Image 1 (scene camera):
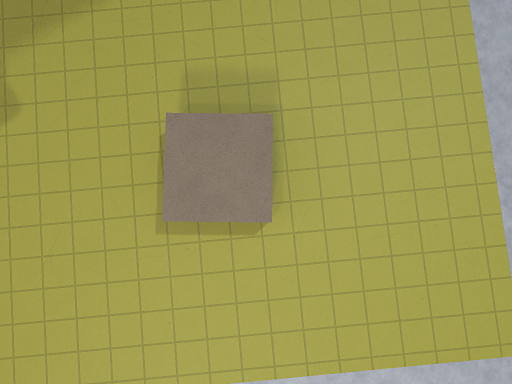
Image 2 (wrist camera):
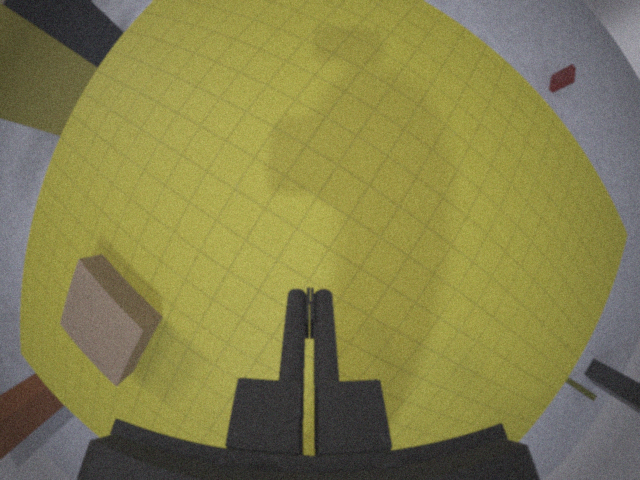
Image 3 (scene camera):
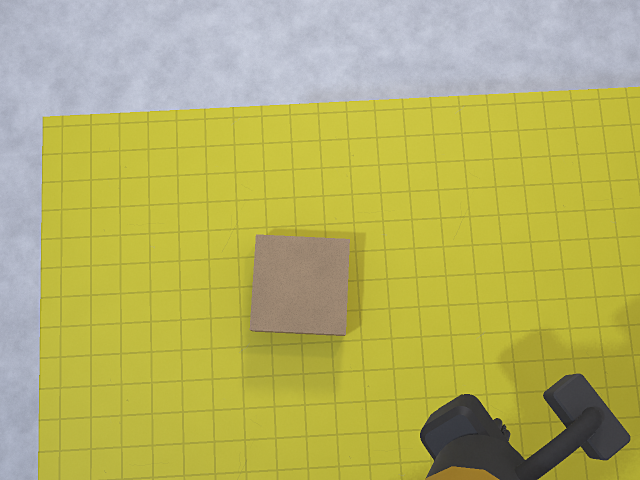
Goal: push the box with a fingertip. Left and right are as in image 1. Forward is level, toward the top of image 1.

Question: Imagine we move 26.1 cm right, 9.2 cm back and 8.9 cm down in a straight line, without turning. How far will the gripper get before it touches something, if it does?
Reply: About 22.9 cm
